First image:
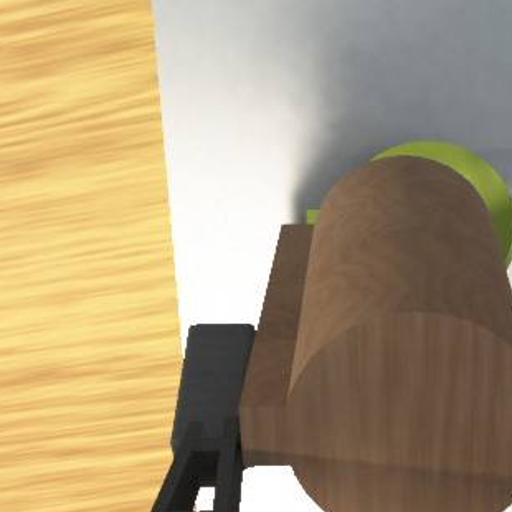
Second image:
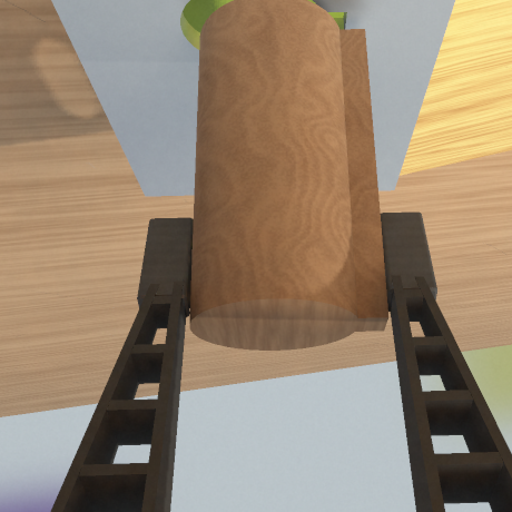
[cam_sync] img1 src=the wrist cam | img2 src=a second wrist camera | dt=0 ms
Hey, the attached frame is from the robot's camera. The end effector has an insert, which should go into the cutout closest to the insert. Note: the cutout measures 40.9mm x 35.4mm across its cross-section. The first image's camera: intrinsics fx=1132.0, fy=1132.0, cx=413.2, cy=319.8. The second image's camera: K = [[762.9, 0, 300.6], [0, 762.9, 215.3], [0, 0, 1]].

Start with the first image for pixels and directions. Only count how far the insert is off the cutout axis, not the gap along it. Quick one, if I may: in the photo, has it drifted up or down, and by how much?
Down, 0.8 mm
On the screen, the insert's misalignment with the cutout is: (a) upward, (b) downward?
(b) downward
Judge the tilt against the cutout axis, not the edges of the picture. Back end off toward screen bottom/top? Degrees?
Toward screen bottom, 5°
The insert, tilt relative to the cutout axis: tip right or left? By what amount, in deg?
0°
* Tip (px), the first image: (403, 243)
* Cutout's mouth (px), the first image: (426, 232)
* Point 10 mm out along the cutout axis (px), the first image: (428, 245)
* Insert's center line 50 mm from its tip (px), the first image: (410, 358)
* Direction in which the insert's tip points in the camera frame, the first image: [-0.03, -0.40, 0.91]
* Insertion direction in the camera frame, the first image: [-0.03, -0.32, 0.95]
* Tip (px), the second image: (270, 42)
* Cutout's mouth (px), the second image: (252, 25)
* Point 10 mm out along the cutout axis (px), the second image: (252, 60)
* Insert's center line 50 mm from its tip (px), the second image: (273, 228)
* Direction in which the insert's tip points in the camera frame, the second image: [-0.03, -0.90, 0.43]
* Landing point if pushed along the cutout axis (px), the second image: (270, 23)
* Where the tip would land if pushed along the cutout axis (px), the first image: (402, 236)
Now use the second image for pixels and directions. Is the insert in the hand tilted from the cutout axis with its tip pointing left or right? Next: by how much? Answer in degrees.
0°
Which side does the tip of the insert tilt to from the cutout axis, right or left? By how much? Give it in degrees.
0°
